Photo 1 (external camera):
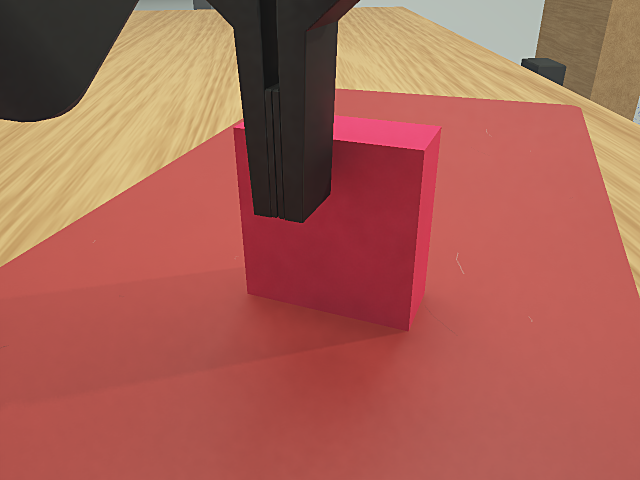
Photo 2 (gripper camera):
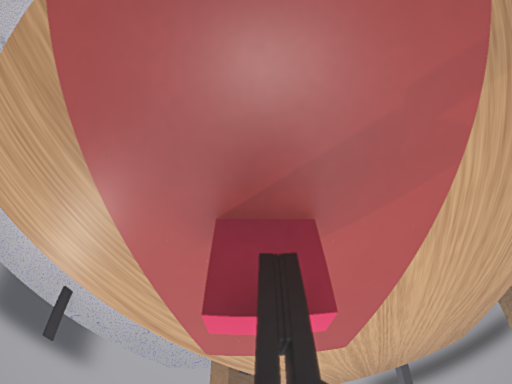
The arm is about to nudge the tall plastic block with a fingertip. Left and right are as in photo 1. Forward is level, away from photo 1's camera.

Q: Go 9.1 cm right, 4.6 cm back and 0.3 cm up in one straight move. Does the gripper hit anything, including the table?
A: No.
